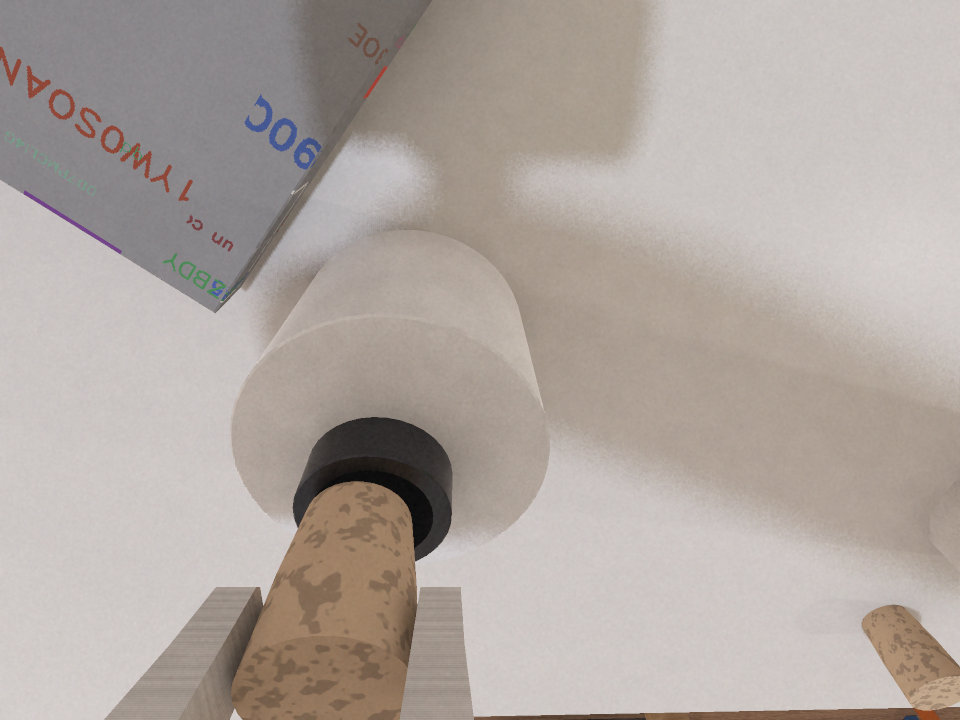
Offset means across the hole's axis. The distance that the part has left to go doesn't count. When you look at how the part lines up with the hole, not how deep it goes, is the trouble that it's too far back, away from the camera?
No
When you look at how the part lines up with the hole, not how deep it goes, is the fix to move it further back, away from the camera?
Yes
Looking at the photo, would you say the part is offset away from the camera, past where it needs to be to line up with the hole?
No
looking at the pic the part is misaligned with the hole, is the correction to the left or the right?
to the right
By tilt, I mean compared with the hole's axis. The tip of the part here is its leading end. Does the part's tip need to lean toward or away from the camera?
It needs to lean toward the camera.
